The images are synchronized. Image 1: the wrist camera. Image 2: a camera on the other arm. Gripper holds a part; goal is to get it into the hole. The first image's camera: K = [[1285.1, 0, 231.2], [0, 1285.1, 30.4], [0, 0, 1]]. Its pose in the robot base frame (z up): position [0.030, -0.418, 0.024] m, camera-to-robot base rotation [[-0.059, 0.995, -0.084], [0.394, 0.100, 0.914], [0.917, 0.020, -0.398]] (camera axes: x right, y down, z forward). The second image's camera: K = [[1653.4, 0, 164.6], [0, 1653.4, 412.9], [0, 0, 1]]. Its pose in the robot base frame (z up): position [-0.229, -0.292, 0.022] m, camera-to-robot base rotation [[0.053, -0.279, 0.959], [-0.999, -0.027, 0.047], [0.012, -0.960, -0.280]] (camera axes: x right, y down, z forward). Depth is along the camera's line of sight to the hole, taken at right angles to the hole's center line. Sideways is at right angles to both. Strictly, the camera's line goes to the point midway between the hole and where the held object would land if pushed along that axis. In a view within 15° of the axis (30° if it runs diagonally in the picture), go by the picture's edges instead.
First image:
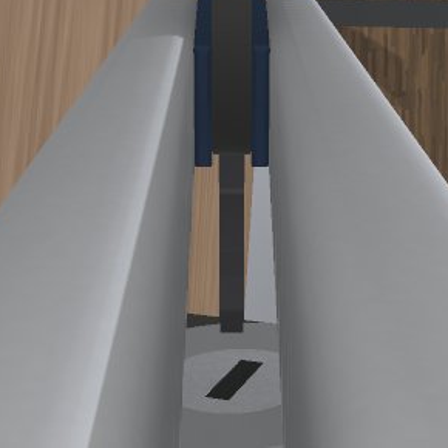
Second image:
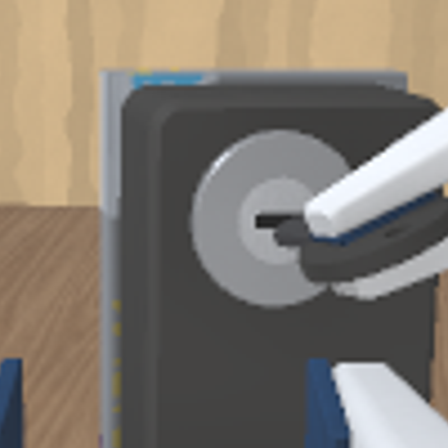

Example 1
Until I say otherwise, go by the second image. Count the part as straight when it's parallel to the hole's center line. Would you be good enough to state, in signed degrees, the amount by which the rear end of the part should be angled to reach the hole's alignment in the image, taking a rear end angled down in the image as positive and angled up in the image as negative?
+9°
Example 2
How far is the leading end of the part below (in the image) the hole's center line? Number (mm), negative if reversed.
+0.1
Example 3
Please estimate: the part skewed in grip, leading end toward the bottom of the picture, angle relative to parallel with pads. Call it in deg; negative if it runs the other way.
0
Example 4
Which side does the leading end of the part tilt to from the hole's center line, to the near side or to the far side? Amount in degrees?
3° to the near side
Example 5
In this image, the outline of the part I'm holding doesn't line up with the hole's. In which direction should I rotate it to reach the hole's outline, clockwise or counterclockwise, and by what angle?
Clockwise, 23°.
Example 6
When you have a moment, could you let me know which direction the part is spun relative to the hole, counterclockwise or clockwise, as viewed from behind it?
Counterclockwise
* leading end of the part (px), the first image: [231, 325]
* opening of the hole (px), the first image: [234, 379]
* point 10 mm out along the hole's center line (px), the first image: [230, 284]
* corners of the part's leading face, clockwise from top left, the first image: [220, 318], [243, 318], [243, 333], [219, 333]
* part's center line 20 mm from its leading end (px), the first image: [231, 141]
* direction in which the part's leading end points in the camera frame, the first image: [0.00, 0.95, 0.32]
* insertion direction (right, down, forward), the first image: [0.05, 0.99, 0.16]
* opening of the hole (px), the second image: [280, 221]
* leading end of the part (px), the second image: [289, 227]
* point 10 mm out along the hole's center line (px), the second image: [297, 231]
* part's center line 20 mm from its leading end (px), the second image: [341, 234]
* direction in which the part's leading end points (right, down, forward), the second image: [-0.34, -0.16, 0.93]
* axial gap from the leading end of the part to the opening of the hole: 5.7 mm
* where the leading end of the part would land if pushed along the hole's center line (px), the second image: [280, 221]
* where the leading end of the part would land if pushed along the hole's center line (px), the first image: [234, 379]
